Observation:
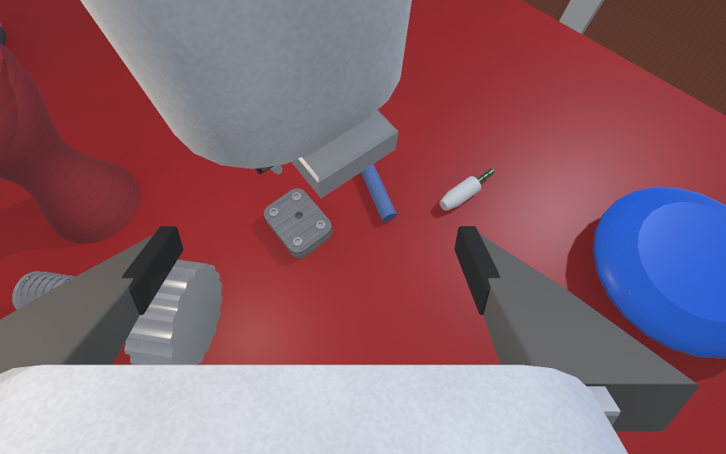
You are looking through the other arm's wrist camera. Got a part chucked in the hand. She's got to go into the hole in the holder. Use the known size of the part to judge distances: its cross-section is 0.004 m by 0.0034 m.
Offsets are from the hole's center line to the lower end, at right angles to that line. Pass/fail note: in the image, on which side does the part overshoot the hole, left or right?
Left
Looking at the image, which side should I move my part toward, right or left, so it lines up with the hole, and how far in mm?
Right, 2.6 mm
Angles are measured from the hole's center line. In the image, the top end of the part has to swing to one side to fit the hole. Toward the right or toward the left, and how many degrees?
Toward the right, 11°
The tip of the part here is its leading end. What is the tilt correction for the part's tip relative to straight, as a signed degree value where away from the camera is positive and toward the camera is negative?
-10°
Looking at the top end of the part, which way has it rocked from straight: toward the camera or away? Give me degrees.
Toward the camera, 10°
